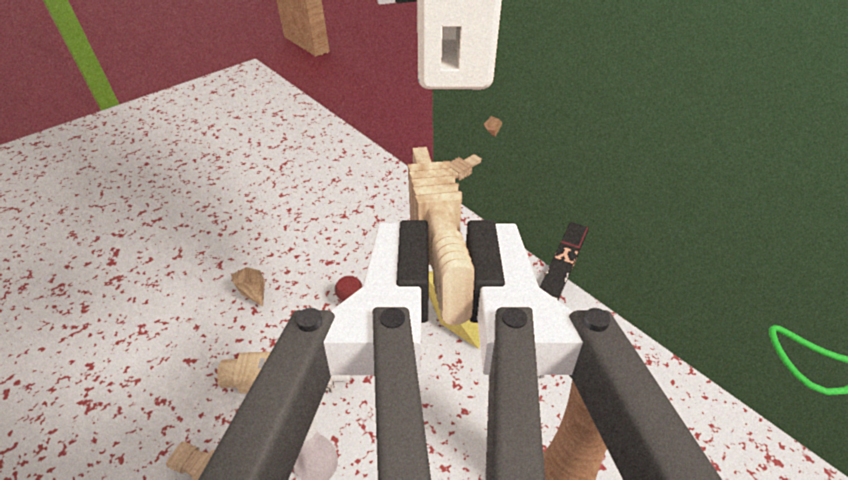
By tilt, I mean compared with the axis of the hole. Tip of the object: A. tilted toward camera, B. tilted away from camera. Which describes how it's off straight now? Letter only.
B
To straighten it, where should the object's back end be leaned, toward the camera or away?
It should be leaned away from the camera.
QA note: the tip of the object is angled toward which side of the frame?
Left
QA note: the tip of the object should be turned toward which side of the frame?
Right
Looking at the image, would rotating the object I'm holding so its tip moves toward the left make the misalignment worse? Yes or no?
Yes
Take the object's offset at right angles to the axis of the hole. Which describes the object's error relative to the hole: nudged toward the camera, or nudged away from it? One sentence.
It's nudged away from the camera.
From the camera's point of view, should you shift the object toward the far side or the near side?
The near side
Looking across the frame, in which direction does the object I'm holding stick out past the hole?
To the left.
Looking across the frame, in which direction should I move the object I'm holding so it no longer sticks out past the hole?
To the right.
